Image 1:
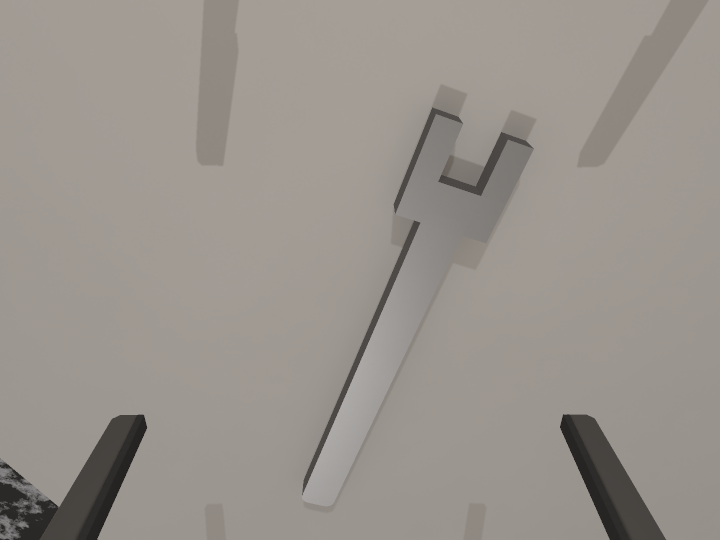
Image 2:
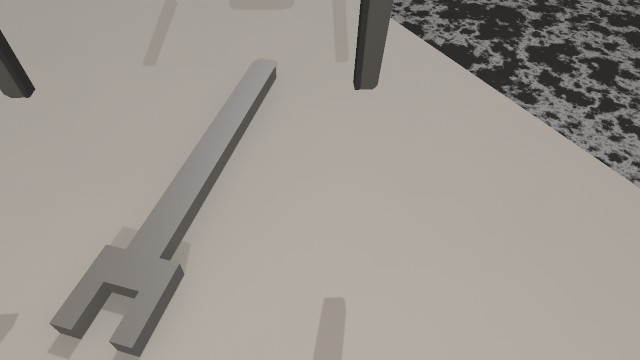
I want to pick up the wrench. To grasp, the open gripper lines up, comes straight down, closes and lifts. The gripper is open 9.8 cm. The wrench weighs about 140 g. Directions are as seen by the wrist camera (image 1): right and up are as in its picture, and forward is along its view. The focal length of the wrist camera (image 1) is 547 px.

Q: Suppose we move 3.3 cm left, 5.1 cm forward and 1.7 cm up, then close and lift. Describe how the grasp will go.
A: A finger hits the wrench on the way in.

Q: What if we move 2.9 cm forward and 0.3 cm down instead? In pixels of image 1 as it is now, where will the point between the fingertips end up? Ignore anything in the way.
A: (355, 402)

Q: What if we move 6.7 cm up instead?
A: (354, 136)

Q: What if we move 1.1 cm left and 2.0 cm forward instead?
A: (312, 400)
